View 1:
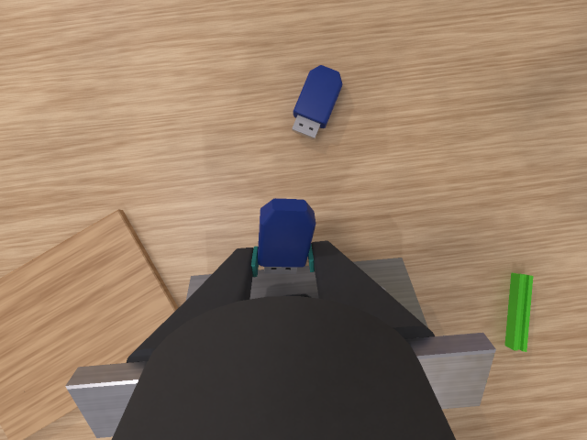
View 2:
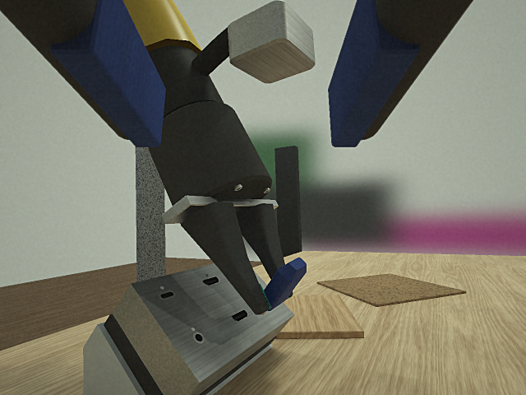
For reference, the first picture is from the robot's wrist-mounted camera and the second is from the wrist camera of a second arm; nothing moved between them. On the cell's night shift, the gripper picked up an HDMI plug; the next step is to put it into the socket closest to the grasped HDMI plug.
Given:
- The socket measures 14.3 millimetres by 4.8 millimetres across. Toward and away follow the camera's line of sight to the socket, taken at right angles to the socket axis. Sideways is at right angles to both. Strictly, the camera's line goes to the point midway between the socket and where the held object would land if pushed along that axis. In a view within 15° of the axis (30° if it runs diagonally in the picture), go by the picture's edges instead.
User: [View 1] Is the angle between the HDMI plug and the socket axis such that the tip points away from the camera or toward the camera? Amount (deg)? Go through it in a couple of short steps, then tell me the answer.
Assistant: Tip at (279,269)
30 mm back along its center line: (286,224)
If it were straight, that would be at (272,223)
The difference has a component of 1.5 px toward the camera
At about 1.93 px/mm, that's 1.5 / 1.93 = 0.8 mm
Its back end leans asin(0.8 / 30) = 2° that way, so its tip points away from the camera
Answer: Away, 2°
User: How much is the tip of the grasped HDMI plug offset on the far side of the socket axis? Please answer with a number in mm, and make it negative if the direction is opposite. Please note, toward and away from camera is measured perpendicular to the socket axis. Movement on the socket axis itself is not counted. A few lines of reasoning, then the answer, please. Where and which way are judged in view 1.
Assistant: View 1: tip at (279,269), socket at (295,299)
View 2: tip at (265,309), socket at (240,315)
Let g be the gap along the axis, d the offset away from view 1's camera, and s the offset to the right in view 1
s ≈ -4.8 mm
In view 1 it looks 13.5 mm out along the axis: 0.5 g + 0.87 d + 0.03 s = 13.5
In view 2 it looks 12.3 mm out along the axis: 0.82 g - 0.1 d - 0.56 s = 12.3
Solving: g = 12.7 mm, d = 8.4 mm
Answer: 8.4
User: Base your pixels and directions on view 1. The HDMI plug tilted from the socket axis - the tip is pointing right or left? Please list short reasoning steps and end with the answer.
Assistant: Tip at (279,269)
30 mm back along its center line: (286,224)
If it were straight, that would be at (272,223)
The difference has a component of 14.1 px right
At about 2.66 px/mm, that's 14.1 / 2.66 = 5.3 mm
Its back end leans asin(5.3 / 30) = 10° that way, so its tip points left
Answer: Left
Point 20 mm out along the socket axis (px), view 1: (292,274)
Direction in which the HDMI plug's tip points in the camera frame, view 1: [-0.11, 0.69, 0.72]
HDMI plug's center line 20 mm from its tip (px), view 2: (280,287)
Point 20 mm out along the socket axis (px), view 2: (258,293)
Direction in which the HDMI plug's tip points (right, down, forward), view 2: [-0.45, 0.78, 0.43]
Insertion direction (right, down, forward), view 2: [-0.56, 0.78, 0.28]
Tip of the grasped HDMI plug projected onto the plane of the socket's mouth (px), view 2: (253,323)
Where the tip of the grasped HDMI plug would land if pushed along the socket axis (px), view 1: (282,285)
